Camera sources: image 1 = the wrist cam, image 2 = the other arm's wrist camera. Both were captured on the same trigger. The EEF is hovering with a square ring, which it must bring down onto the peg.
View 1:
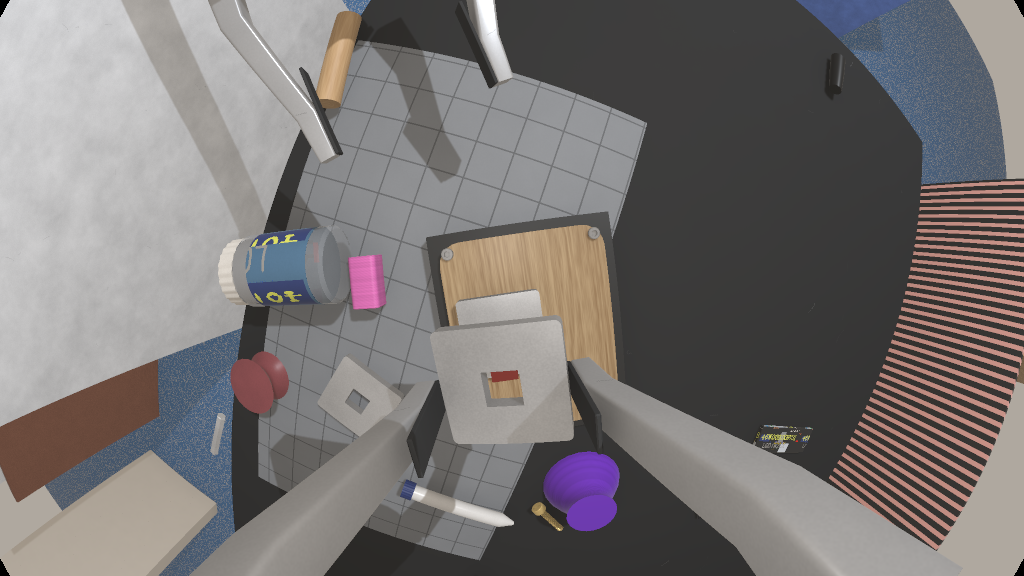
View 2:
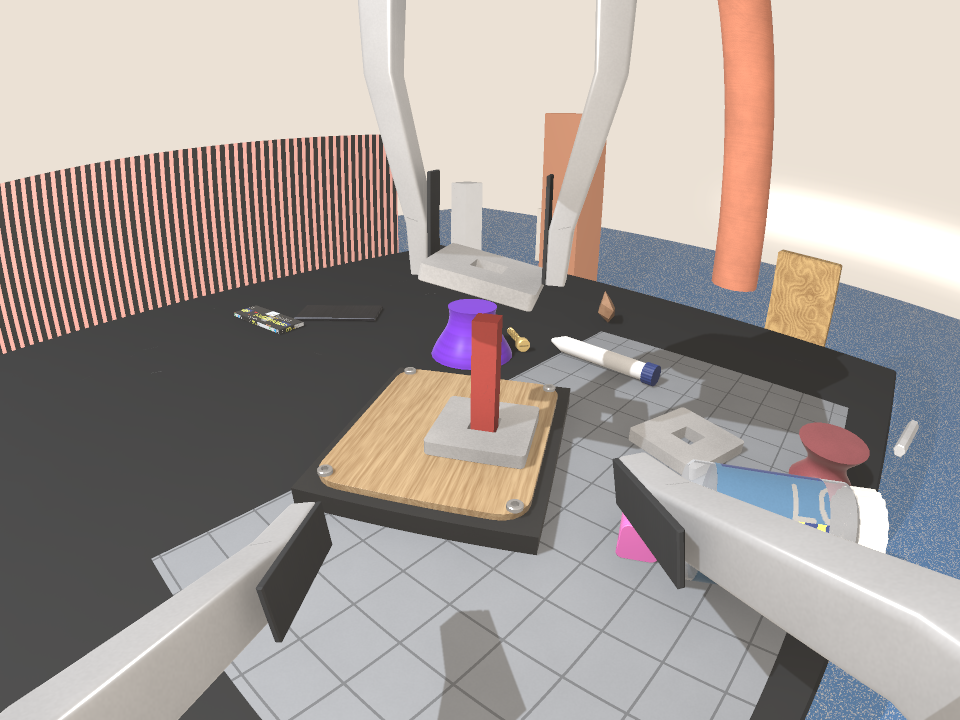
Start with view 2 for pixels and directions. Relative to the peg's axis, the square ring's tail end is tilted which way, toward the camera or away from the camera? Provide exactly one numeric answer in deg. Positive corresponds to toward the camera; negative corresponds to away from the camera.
1.5
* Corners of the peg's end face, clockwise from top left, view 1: [487, 357], [514, 353], [518, 378], [492, 382]
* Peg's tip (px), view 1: [503, 368]
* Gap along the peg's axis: 16 mm
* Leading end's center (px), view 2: [485, 281]
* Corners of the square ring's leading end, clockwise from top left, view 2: [415, 279], [449, 256], [545, 283], [530, 313]
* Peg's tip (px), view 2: [487, 318]
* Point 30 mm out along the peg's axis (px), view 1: [503, 399]
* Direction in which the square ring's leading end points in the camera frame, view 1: [0.17, -0.16, 0.97]
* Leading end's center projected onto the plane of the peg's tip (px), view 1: [505, 366]
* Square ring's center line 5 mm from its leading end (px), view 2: [488, 270]
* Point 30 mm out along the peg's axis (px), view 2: [489, 248]
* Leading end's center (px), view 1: [506, 381]
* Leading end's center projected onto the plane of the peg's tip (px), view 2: [484, 318]
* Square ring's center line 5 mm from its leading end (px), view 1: [503, 387]
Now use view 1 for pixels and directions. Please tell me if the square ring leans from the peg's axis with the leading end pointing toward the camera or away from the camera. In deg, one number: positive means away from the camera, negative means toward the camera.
-2.6
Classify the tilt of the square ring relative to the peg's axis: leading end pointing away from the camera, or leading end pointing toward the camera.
Toward
